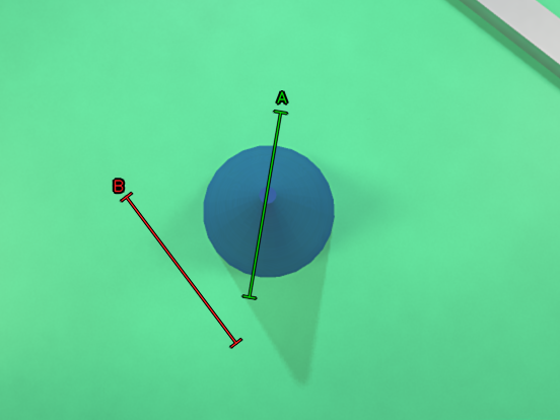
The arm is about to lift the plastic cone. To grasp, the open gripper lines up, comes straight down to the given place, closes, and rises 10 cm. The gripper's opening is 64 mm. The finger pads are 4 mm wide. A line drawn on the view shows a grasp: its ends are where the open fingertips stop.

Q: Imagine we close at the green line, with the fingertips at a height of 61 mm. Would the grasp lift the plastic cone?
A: Yes
